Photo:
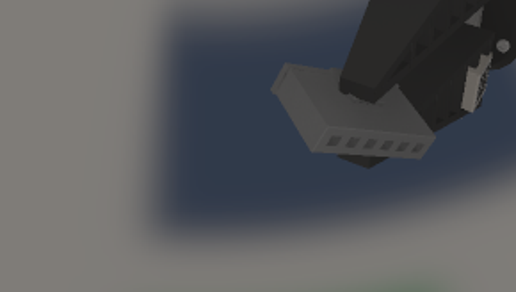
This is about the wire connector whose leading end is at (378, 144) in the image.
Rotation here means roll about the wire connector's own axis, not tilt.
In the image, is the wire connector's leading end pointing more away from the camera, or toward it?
toward
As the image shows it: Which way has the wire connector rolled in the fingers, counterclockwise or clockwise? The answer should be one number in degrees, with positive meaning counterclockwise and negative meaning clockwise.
-27.6
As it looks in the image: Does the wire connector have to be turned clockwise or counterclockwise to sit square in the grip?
counterclockwise
